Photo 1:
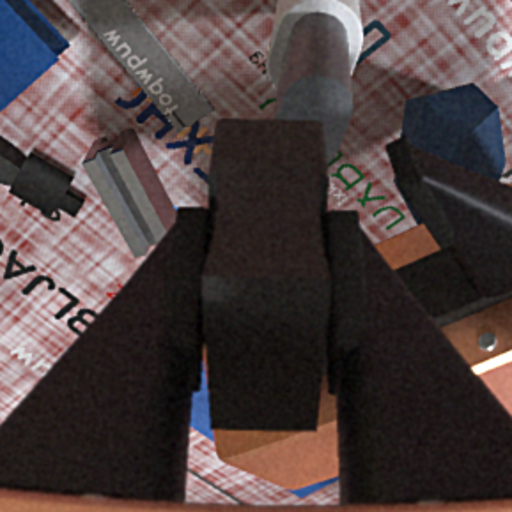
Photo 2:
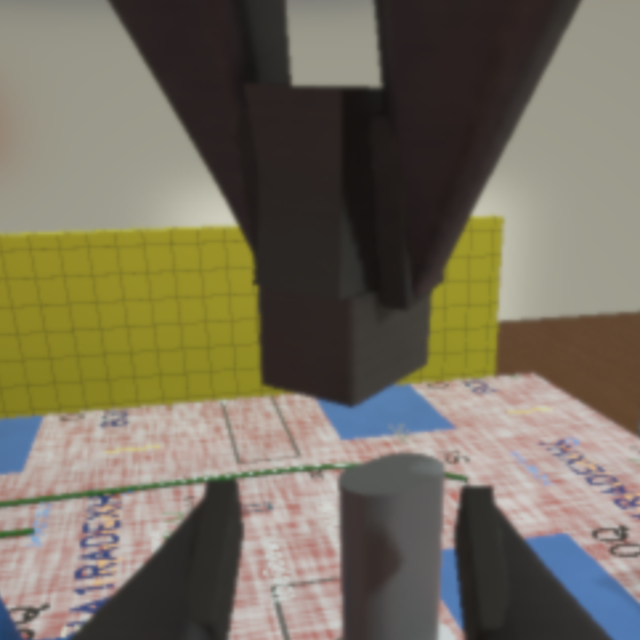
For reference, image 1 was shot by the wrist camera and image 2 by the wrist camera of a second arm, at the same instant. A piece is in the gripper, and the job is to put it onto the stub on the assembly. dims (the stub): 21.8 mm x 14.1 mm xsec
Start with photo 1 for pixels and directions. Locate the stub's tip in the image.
[311, 124]
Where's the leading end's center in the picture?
[268, 182]
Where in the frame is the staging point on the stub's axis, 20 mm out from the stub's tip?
[309, 175]
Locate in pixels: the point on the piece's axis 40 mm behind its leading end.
[265, 339]
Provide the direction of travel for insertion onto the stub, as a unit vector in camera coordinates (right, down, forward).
[0.06, -0.56, 0.83]
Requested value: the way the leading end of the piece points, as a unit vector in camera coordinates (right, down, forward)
[0.00, -0.58, 0.81]
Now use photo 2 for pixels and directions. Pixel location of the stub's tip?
[392, 472]
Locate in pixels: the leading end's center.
[347, 374]
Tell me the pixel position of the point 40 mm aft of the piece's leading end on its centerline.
[351, 120]
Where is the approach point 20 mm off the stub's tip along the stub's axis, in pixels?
[392, 365]
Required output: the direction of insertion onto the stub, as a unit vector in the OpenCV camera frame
[0.01, 0.91, 0.41]
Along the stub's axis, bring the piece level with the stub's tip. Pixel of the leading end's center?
[349, 470]
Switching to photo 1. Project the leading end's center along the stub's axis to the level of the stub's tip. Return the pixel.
[274, 135]
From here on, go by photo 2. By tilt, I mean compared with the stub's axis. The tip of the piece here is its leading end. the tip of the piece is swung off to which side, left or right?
left
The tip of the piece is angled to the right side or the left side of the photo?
It is angled to the left side.
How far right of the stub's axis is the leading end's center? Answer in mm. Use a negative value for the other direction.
-7.8
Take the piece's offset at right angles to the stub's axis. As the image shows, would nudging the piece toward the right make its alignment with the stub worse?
No
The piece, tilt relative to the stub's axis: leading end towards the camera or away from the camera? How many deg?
away, 3°
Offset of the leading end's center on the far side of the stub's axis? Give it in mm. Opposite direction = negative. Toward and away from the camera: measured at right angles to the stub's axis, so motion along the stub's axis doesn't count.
1.2
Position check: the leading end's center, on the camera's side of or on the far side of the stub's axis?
far side
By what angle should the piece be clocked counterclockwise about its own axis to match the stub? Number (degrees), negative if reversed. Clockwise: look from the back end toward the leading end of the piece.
-15
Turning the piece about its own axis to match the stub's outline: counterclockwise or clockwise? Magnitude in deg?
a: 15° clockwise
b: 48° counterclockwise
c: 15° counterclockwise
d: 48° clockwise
a
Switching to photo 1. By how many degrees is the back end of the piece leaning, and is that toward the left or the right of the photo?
3°, toward the right.
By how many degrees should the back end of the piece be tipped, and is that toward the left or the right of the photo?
3°, toward the left.
